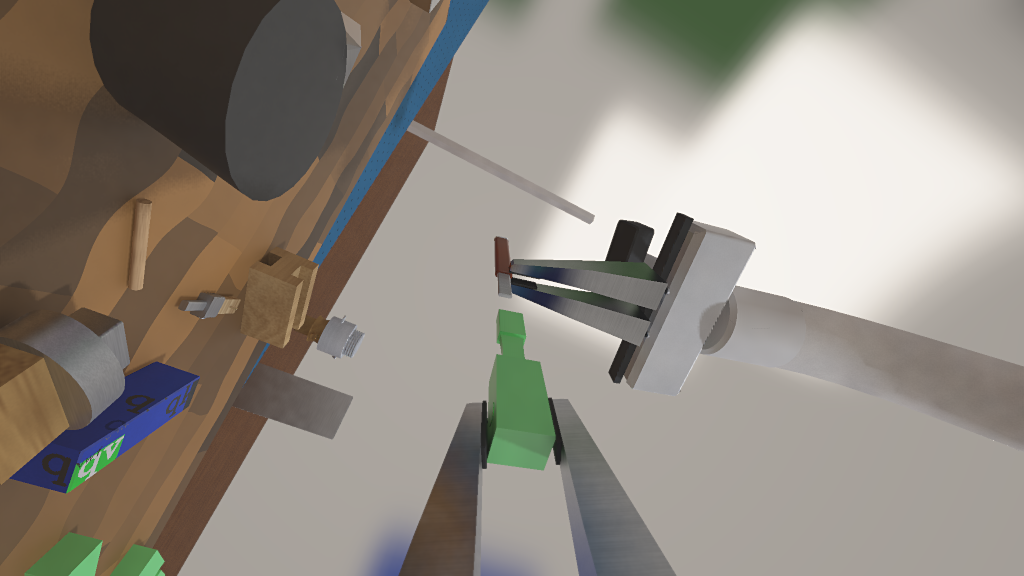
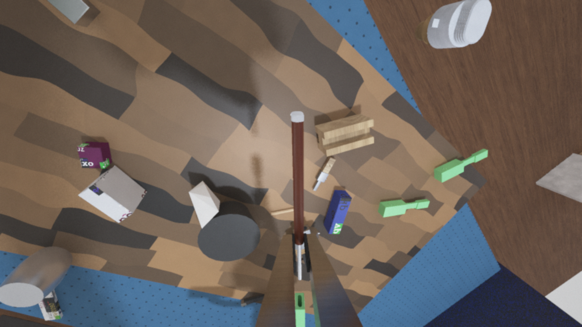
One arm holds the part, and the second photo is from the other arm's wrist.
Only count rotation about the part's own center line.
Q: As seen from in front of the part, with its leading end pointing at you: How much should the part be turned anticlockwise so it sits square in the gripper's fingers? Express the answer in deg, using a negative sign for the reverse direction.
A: -14.6
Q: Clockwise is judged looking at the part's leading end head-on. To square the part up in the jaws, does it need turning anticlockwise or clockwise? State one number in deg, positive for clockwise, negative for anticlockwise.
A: 14.6
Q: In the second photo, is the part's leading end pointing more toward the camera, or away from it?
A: toward
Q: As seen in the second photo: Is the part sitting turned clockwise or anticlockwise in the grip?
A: anticlockwise
